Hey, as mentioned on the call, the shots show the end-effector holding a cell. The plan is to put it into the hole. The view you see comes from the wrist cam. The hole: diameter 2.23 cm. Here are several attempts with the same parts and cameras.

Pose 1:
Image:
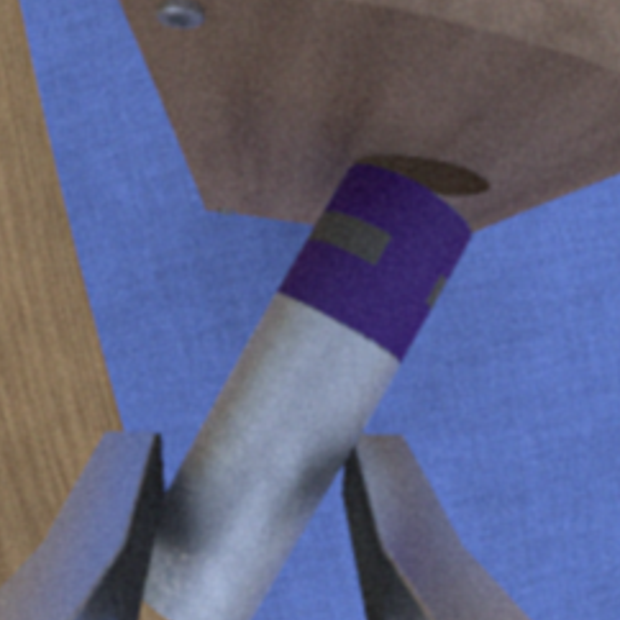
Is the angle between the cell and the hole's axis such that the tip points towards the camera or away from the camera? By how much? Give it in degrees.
away, 5°
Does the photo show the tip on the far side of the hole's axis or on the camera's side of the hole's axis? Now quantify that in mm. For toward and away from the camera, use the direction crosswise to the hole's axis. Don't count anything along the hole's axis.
camera's side, 5.6 mm
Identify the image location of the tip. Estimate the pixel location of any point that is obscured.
x=410, y=201
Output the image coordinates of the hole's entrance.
x=419, y=176

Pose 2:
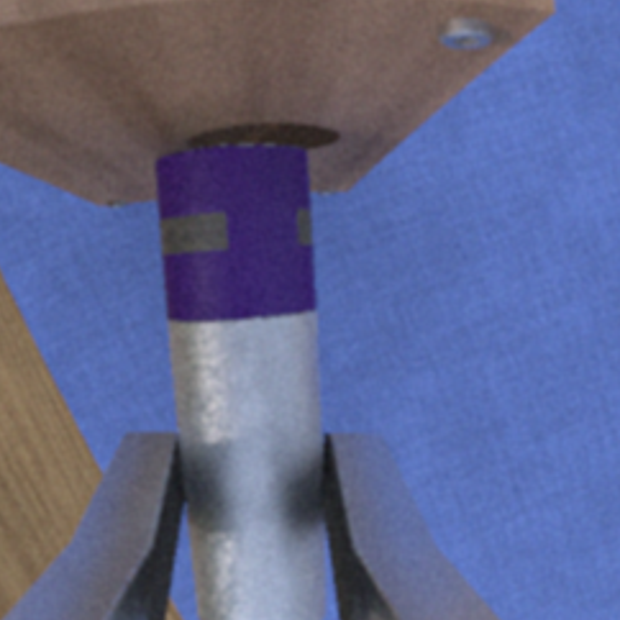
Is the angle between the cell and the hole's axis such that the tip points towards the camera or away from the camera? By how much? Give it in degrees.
towards, 3°
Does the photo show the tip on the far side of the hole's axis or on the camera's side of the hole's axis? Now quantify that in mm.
camera's side, 4.6 mm
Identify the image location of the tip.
x=231, y=154
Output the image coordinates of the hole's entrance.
x=263, y=140

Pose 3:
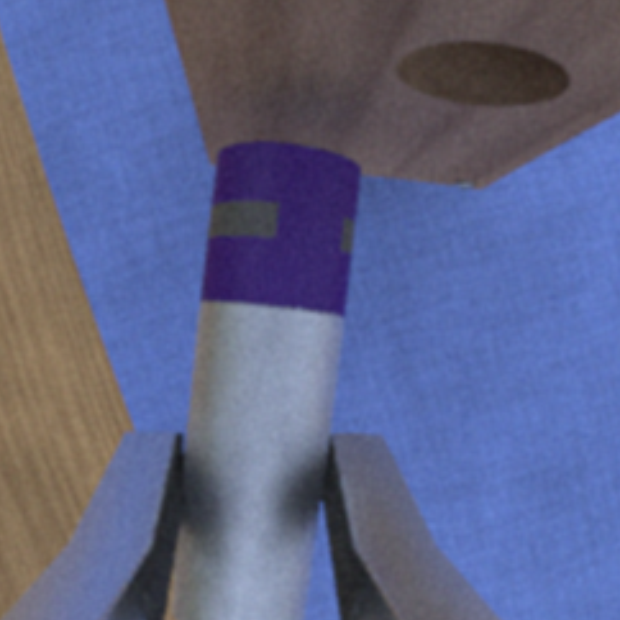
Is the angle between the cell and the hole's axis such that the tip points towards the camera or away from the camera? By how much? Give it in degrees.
away, 1°
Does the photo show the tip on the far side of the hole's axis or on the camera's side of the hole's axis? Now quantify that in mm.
far side, 13.9 mm
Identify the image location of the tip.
x=289, y=160
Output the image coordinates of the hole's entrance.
x=483, y=77

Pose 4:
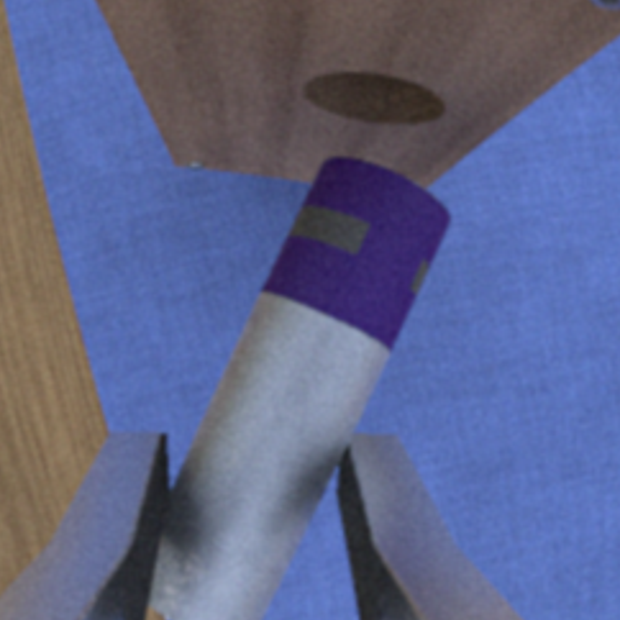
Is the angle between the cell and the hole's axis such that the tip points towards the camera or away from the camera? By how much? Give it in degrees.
away, 4°
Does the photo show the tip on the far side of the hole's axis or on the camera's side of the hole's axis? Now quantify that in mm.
camera's side, 1.8 mm
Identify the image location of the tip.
x=387, y=190
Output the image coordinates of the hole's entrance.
x=374, y=100

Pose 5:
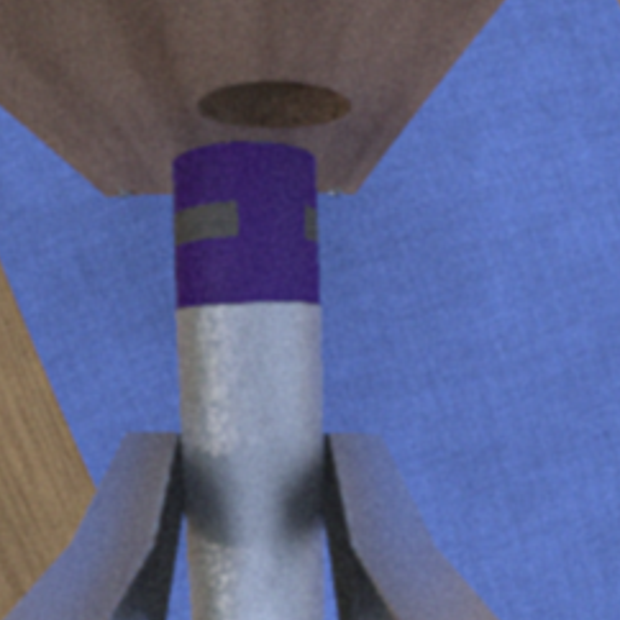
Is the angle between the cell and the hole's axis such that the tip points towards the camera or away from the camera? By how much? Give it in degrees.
away, 1°
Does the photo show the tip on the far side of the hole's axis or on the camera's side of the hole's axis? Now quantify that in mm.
far side, 2.5 mm
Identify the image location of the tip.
x=243, y=159
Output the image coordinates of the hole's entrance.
x=274, y=107

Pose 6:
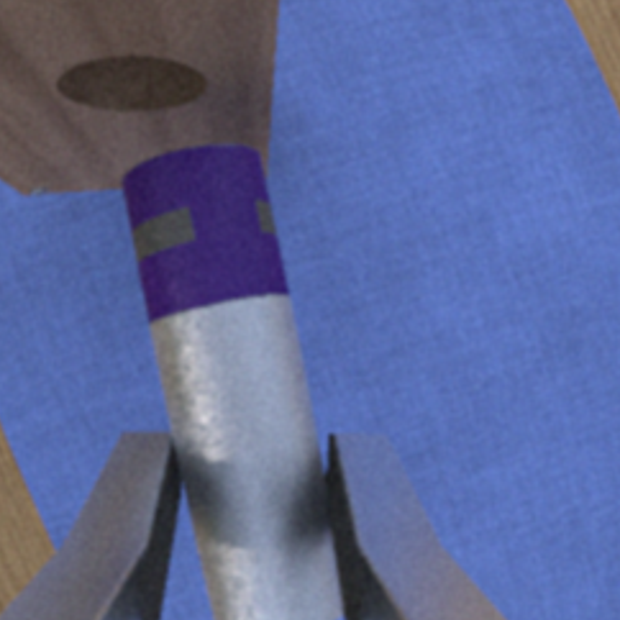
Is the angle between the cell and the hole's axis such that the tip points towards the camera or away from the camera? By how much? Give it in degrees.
away, 2°
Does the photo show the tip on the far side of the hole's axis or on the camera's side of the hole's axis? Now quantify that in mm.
far side, 2.7 mm
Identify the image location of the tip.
x=190, y=167
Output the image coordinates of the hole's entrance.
x=131, y=86

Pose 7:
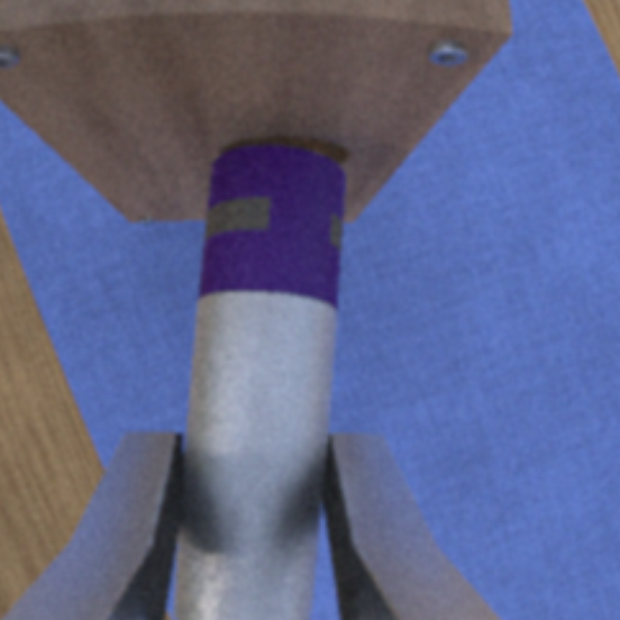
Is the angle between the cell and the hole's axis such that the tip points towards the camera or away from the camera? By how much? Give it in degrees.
away, 9°
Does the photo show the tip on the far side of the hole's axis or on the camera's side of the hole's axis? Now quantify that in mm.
camera's side, 9.6 mm
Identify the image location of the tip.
x=278, y=171
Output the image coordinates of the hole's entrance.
x=284, y=154

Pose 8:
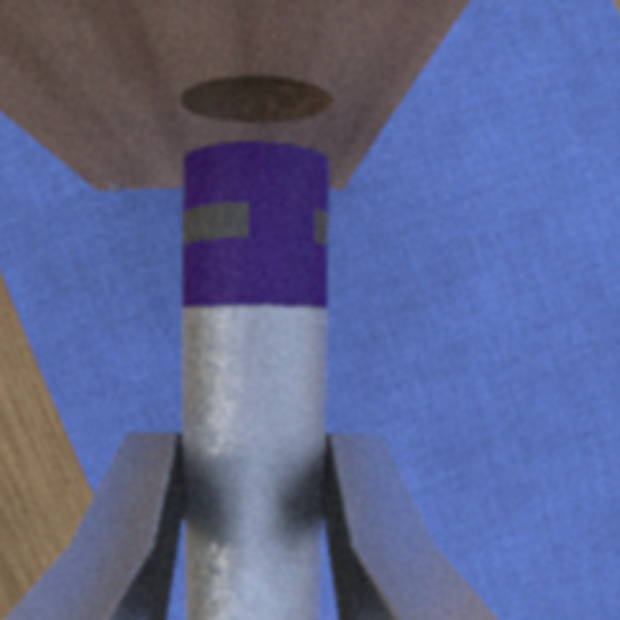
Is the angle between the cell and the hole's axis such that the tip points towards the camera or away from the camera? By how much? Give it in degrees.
0°
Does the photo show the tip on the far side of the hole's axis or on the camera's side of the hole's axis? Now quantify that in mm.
0.0 mm
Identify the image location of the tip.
x=255, y=158
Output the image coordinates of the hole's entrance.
x=256, y=101
